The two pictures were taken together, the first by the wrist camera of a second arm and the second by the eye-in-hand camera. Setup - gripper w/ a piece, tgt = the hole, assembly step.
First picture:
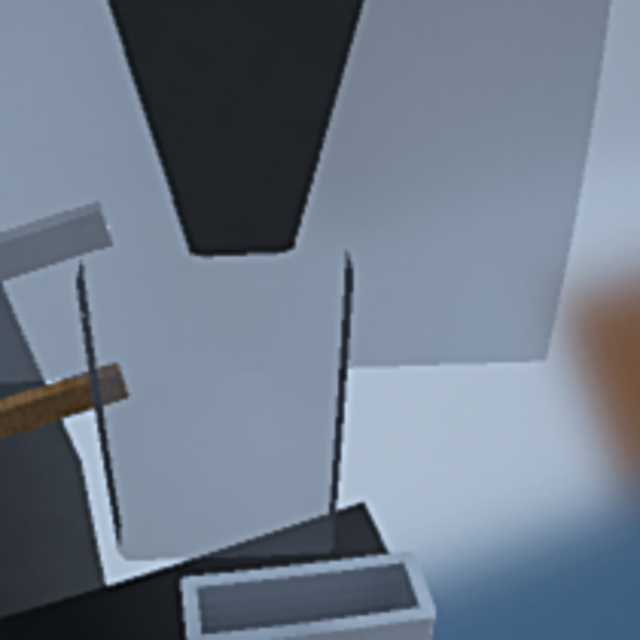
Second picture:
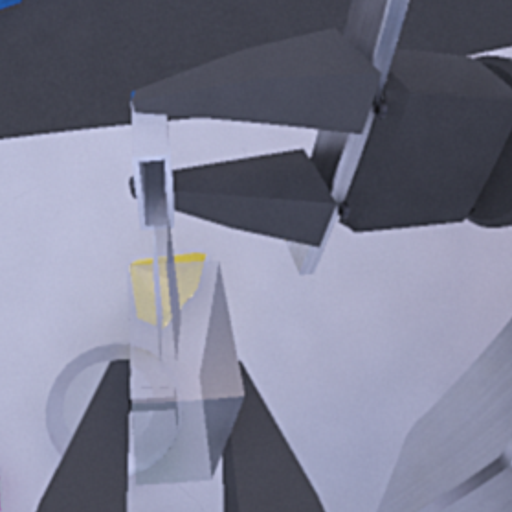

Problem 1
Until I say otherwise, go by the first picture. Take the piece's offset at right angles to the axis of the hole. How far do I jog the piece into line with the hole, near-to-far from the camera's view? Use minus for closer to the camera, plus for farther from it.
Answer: +1.5 mm

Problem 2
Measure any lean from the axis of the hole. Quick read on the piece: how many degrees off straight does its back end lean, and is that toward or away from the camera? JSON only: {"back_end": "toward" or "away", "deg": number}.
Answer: {"back_end": "toward", "deg": 2}

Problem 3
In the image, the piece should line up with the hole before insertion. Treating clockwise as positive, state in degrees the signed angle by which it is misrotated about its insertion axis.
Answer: +5°

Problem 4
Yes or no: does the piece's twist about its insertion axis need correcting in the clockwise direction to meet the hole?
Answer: No

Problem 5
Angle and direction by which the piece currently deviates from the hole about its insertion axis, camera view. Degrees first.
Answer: 5° clockwise

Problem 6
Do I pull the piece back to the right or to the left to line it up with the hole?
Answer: right

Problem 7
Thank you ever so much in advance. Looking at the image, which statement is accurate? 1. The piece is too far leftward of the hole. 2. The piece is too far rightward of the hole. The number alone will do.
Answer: 1
